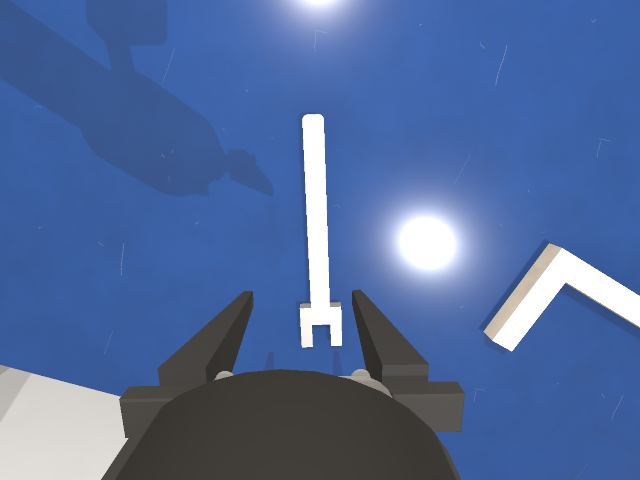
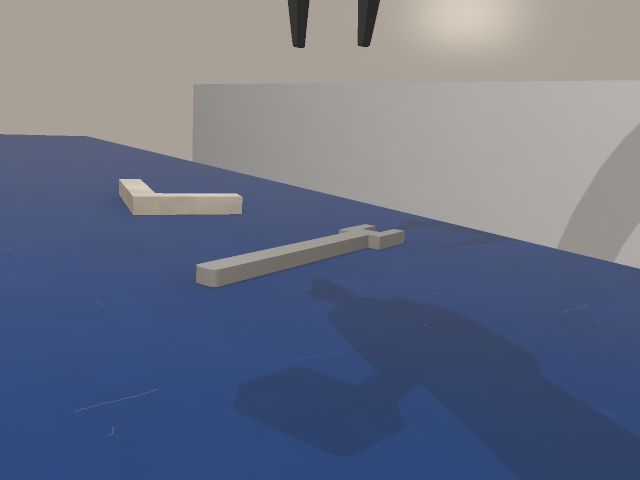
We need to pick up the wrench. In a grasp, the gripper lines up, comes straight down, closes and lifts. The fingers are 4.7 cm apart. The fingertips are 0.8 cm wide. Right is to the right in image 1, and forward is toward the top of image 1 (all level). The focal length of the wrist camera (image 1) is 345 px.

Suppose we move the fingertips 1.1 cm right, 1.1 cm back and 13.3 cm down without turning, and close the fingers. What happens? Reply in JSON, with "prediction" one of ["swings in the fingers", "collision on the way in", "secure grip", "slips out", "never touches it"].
{"prediction": "secure grip"}
